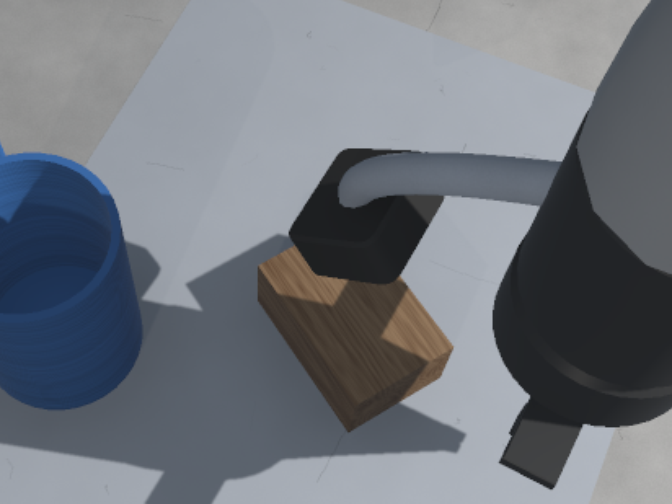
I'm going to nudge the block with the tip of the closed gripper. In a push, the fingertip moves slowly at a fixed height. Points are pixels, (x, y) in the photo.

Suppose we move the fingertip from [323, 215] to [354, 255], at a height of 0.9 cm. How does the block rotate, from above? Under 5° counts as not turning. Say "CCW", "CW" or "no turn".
CW

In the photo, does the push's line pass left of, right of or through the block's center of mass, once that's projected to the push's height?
Right of it

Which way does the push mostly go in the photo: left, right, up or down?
down
